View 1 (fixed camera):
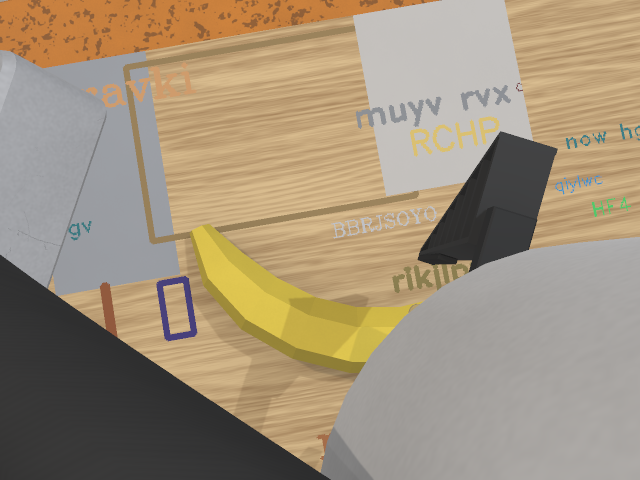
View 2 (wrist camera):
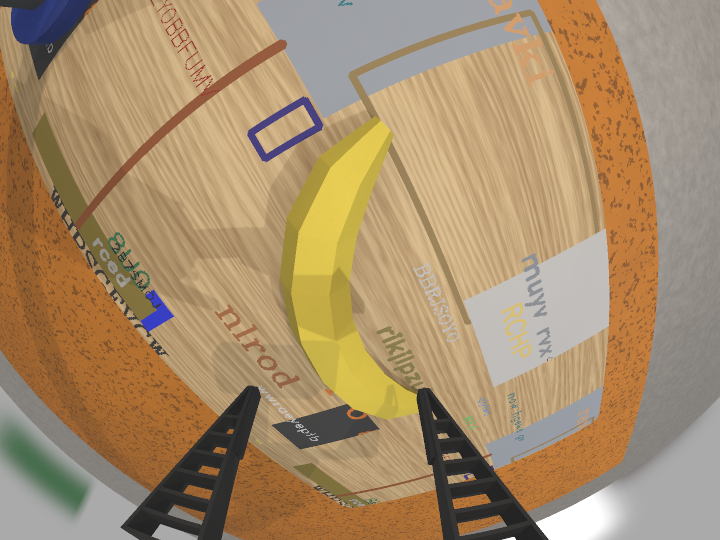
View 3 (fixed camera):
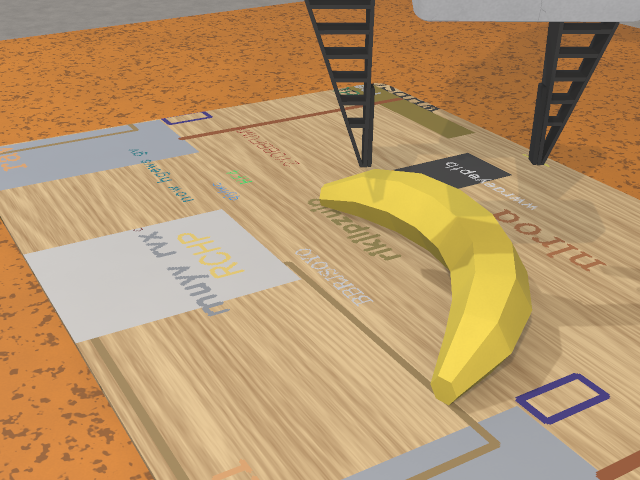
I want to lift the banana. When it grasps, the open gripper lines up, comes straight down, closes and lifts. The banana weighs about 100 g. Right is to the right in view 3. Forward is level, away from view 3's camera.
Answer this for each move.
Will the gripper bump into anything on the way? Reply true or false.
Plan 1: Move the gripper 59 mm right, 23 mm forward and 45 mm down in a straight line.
true
